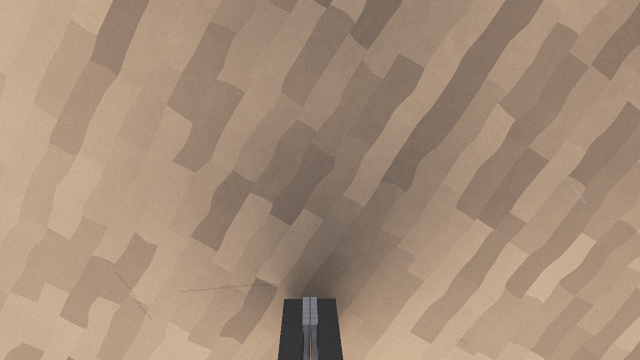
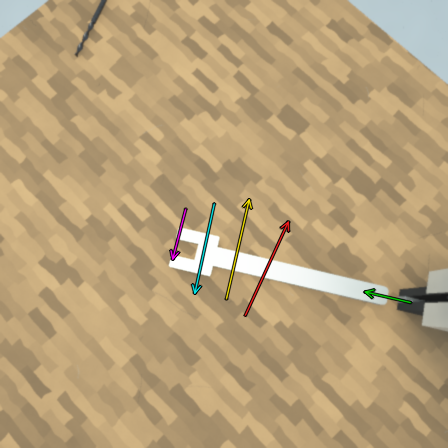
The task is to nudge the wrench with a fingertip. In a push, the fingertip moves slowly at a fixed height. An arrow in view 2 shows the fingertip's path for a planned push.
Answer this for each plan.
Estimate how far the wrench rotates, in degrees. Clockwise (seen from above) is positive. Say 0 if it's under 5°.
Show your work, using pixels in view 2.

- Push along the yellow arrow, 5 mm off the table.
Center of mass: (269, 269)
Path: (226, 299) to (249, 199)
Looking along the push, its line passes 31 mm left of the center of mass.
Pushing on the left turns it clockwise.
Answer: 39
